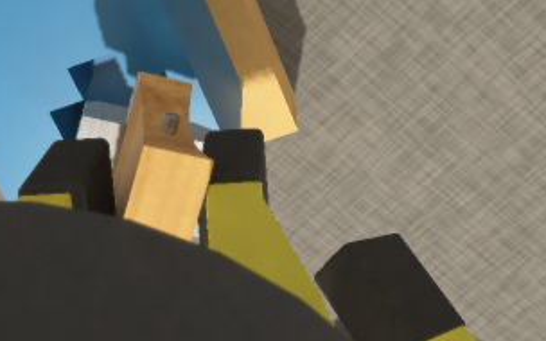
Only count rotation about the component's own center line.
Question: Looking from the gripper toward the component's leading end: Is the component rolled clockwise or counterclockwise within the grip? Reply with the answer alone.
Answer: Clockwise

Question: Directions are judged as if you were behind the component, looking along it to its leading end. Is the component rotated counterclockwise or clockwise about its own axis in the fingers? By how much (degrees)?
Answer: Clockwise, 20.1 deg

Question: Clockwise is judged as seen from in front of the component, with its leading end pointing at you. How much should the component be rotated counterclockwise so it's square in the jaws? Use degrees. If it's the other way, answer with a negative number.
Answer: -20.1
